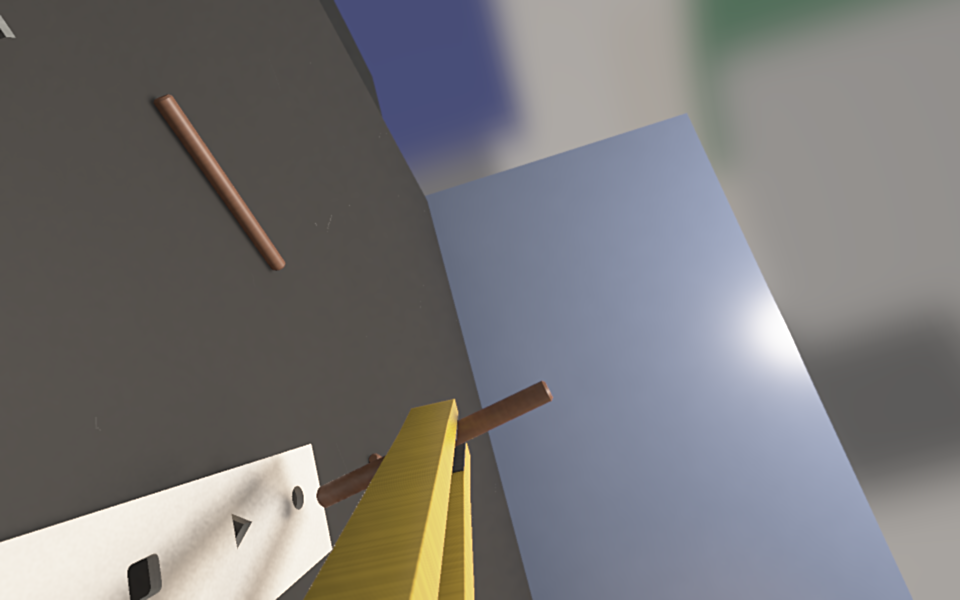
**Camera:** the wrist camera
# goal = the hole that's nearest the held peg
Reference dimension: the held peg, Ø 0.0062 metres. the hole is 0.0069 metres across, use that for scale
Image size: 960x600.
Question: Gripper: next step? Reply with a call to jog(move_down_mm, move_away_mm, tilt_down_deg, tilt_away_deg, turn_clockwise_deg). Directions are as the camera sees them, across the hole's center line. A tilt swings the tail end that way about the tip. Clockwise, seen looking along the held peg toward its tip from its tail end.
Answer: jog(-1.9, 4.0, 9, 3, 0)
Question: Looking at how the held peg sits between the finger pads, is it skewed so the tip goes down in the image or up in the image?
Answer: Down
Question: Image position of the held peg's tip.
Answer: [321, 498]
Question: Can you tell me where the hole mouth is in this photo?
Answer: [298, 497]
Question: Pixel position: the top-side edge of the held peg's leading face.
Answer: [318, 490]
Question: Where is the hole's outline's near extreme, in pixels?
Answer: [291, 499]
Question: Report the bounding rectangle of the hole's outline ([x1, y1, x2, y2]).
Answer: [291, 485, 304, 509]
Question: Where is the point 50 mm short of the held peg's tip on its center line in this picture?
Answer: [475, 424]
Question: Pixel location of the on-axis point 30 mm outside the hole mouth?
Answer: [392, 471]
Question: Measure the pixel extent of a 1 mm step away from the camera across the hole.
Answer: 1.8
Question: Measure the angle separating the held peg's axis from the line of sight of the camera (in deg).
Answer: 60 degrees
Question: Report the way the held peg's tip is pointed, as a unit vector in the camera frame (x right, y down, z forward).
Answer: [-0.89, 0.44, 0.07]
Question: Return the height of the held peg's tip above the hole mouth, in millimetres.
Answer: 9 mm
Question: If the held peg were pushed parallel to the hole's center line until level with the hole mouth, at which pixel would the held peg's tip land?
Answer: [291, 506]
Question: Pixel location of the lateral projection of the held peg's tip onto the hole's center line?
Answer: [326, 489]
